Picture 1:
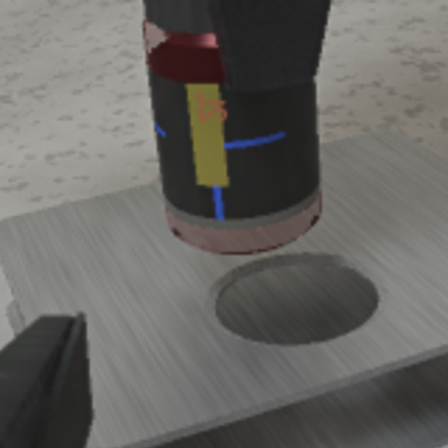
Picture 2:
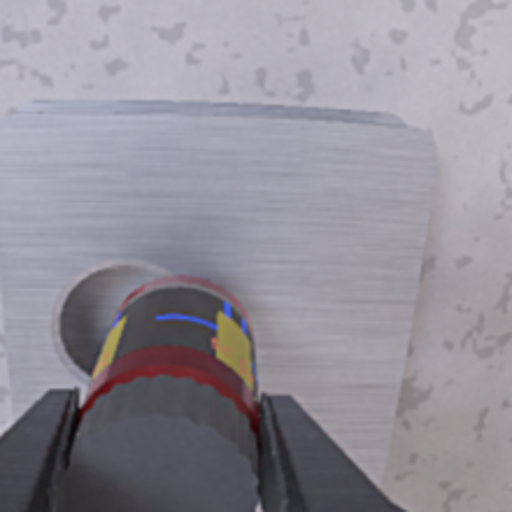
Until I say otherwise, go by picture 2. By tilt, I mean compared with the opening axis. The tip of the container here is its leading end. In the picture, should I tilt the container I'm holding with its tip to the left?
Yes

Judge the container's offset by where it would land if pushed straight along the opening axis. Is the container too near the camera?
Yes

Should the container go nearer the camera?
No

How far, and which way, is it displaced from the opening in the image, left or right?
13.5 mm right

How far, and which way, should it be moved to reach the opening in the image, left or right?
13.5 mm left
